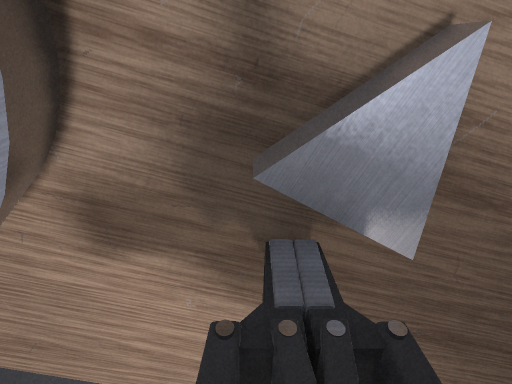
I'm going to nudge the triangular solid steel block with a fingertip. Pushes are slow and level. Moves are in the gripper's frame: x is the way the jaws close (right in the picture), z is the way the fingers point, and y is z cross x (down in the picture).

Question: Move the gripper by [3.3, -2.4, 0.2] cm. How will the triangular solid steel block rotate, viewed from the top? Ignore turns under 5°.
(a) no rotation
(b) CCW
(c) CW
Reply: b
